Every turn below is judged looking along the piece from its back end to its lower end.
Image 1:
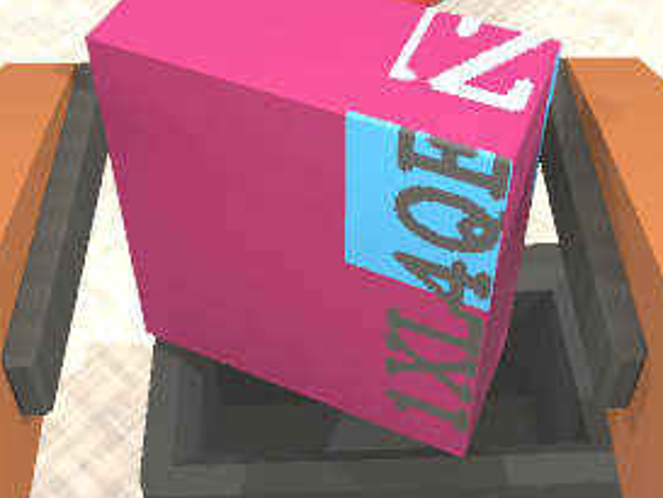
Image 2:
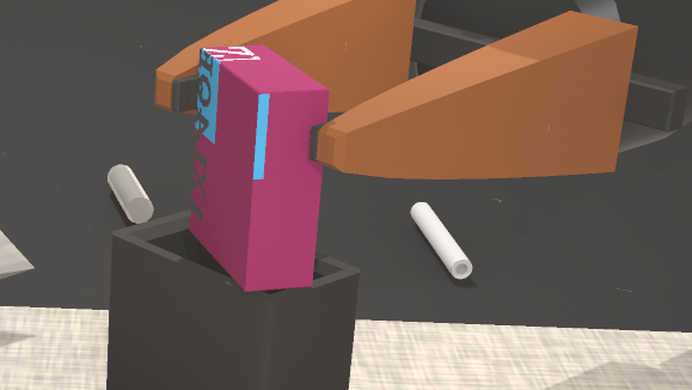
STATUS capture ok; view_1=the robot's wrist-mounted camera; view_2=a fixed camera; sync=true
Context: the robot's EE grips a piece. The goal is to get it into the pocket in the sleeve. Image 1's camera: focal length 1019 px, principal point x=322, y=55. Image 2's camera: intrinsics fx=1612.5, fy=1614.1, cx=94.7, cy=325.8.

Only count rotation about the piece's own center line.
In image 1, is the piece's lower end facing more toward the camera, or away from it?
Away
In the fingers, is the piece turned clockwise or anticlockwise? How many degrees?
Clockwise, 24°
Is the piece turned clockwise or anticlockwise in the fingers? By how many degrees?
Clockwise, 24°
